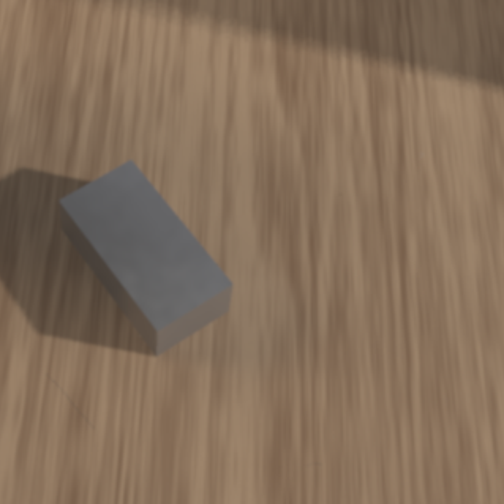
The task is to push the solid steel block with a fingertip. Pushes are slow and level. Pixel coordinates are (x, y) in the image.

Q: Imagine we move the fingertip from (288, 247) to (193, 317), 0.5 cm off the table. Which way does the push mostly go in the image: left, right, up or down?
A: left

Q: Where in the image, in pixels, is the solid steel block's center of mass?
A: (143, 255)

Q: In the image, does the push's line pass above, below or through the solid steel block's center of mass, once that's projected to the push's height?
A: Below it

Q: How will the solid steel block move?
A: It slides, and turns clockwise by about 35° (seen from above).
